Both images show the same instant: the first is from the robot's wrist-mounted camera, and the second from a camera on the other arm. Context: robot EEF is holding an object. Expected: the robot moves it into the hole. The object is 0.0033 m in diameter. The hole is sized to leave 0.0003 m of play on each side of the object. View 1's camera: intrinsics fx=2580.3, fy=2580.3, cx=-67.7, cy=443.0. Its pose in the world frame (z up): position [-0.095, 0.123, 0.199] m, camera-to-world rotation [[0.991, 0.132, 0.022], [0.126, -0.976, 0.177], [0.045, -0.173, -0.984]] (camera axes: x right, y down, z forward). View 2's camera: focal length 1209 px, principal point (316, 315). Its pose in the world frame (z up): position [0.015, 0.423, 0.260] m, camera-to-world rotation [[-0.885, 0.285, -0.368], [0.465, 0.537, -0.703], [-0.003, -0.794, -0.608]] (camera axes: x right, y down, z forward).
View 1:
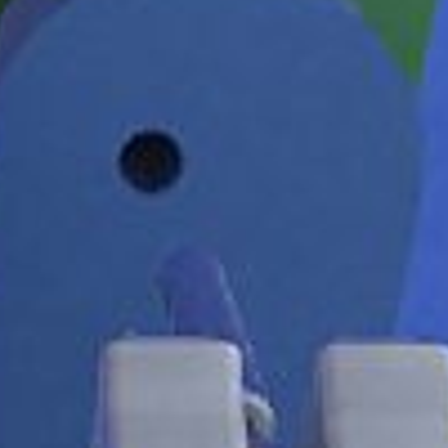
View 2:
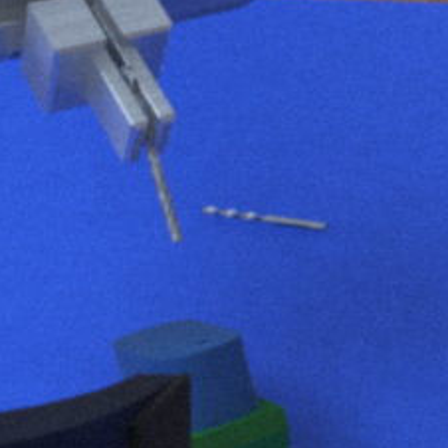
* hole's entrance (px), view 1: (150, 162)
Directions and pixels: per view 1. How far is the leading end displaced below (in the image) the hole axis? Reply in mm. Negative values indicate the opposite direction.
-0.8
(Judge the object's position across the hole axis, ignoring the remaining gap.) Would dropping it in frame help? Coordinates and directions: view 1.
Yes
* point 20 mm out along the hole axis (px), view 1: (171, 245)
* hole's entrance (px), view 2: (203, 341)
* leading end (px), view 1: (191, 276)
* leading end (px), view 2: (177, 242)
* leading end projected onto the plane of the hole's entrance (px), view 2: (203, 342)
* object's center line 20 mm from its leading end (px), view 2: (157, 172)
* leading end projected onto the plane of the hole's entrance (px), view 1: (157, 150)
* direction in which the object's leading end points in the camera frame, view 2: [0.26, 0.95, 0.17]
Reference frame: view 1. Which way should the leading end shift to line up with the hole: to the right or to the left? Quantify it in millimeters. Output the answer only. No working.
0.4 mm left
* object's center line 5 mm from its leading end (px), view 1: (200, 306)
